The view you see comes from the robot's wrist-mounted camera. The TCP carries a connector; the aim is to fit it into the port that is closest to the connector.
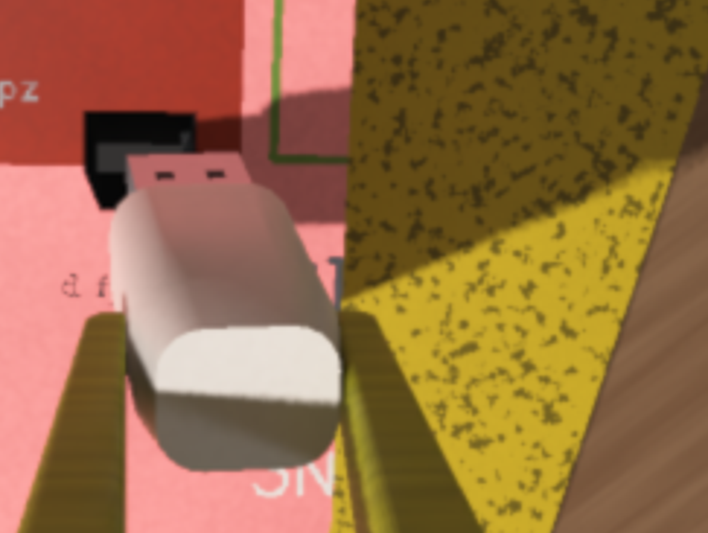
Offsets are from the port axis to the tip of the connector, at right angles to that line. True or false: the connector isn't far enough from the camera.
False
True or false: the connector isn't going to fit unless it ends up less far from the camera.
True
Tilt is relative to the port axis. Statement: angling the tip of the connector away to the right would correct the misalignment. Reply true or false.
true
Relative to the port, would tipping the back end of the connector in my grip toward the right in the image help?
No
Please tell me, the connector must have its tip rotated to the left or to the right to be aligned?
To the right.
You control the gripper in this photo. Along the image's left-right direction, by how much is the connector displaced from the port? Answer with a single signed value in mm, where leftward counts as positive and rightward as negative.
-3.0 mm
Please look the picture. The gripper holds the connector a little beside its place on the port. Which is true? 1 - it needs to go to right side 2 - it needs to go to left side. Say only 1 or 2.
2
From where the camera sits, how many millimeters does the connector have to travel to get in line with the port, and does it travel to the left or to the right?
3.0 mm, to the left
